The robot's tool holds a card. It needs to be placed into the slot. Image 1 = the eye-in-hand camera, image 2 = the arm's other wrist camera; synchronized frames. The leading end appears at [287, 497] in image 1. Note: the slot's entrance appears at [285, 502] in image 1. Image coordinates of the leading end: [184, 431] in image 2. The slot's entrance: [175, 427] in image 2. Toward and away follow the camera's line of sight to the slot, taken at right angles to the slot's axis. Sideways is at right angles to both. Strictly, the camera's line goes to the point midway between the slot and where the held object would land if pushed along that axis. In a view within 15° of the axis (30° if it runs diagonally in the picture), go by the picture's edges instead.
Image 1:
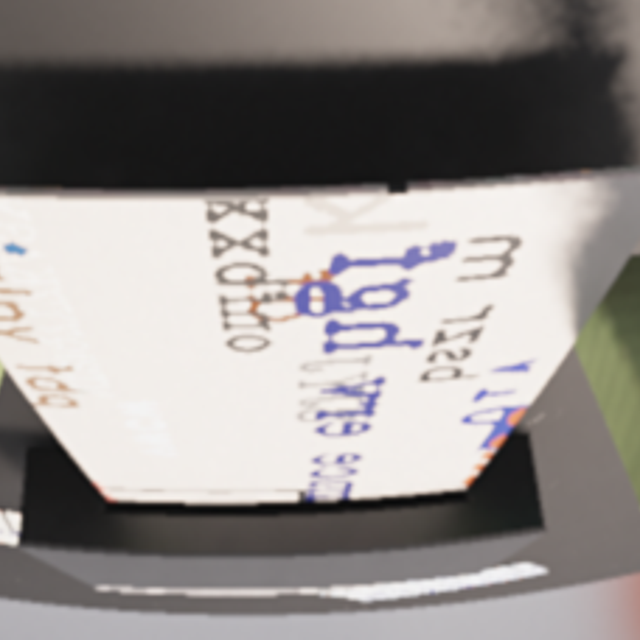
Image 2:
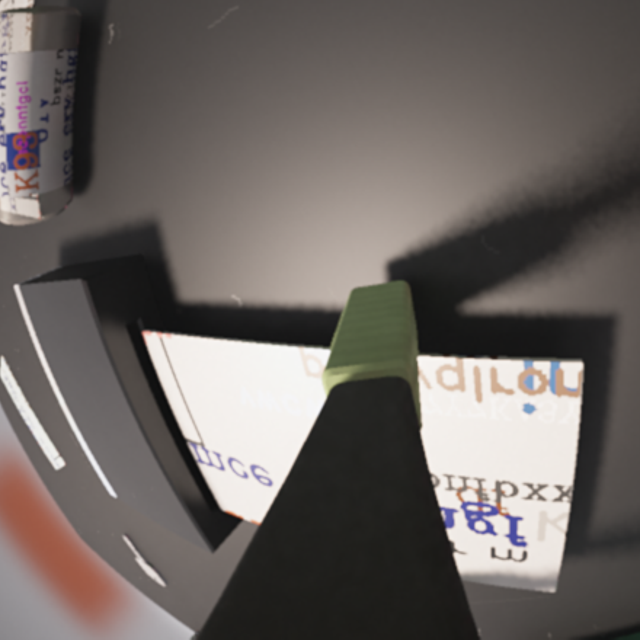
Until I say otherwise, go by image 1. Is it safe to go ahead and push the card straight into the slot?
Yes. It's lined up and straight, so push it straight in.
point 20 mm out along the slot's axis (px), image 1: [282, 473]
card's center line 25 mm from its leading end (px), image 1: [287, 455]
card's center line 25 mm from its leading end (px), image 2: [258, 454]
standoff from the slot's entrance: 3.2 mm
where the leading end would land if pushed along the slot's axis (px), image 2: [176, 428]
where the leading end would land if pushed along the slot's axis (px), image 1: [287, 501]
